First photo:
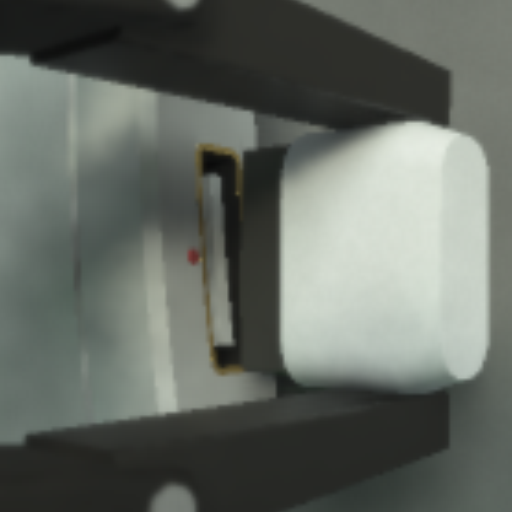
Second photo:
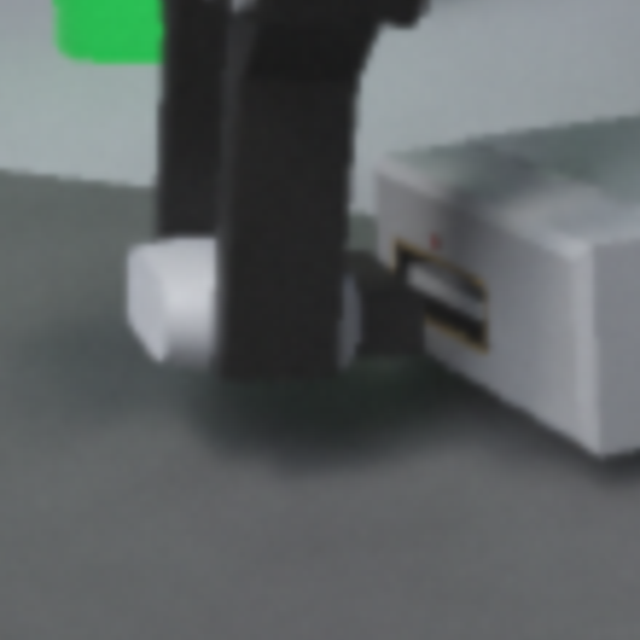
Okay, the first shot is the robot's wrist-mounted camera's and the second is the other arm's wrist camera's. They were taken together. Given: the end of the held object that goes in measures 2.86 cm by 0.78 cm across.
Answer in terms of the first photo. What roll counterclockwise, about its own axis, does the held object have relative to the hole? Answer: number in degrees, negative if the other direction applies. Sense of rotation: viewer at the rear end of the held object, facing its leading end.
0.0
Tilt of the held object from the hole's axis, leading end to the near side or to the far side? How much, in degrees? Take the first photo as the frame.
far side, 8.0 deg
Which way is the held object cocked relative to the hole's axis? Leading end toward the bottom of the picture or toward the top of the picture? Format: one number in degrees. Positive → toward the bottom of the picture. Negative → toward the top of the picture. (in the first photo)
-5.8
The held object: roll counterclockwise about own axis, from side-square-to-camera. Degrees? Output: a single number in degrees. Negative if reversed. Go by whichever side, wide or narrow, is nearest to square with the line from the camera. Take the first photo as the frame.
-1.9
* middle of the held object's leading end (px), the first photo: (259, 260)
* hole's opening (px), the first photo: (224, 258)
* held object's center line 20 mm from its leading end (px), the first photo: (378, 258)
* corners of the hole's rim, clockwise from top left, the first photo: (199, 148), (236, 156), (252, 364), (216, 368)
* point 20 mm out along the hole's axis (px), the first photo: (347, 237)
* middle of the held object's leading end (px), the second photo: (394, 300)
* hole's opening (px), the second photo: (439, 293)
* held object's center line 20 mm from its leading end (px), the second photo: (241, 302)
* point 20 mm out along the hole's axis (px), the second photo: (293, 318)
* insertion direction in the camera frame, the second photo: [0.84, -0.20, 0.51]
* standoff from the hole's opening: 5.8 mm
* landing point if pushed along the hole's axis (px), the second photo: (435, 293)
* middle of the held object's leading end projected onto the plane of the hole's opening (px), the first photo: (226, 266)
